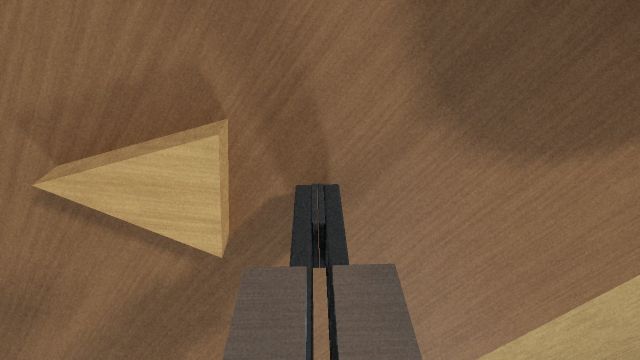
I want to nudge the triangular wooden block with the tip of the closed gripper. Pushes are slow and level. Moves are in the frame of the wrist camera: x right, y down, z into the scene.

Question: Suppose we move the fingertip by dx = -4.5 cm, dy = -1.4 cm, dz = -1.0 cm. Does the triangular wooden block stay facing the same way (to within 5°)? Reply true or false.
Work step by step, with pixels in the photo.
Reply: The push goes from [317, 205] to [196, 170].
In the photo, it goes mostly left.
The center of mass is at [167, 188].
The push's line passes above the center of mass.
Pushing left, above the center of mass, turns it counterclockwise.
Answer: false
